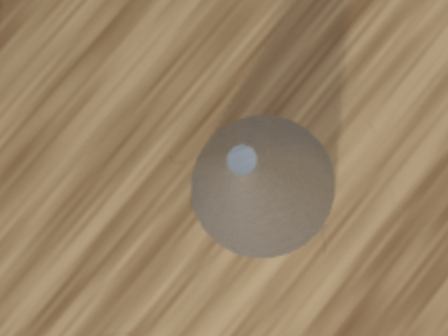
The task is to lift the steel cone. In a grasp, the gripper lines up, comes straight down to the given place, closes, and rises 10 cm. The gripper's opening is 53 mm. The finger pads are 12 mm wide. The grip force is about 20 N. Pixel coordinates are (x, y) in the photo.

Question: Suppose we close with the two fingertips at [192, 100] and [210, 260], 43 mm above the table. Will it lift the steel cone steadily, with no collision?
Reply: No.
